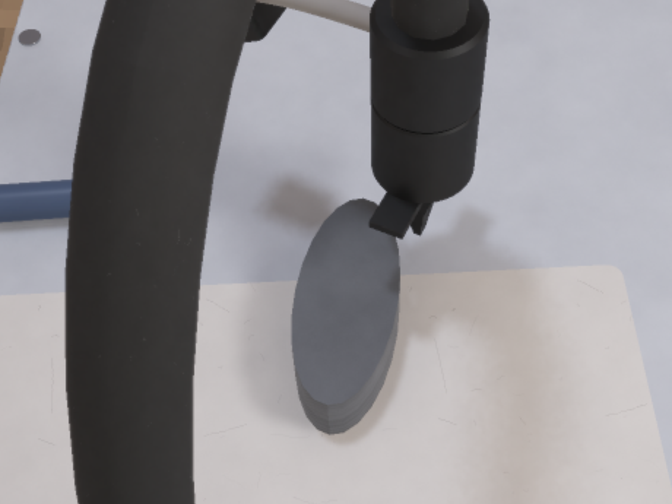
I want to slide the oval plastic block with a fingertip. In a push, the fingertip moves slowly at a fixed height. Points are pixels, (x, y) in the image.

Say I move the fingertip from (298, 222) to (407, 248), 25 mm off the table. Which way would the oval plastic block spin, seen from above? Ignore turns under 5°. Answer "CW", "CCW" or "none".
CW

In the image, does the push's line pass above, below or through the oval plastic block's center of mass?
Above it

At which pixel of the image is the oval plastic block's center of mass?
(347, 311)

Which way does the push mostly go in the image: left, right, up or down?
right
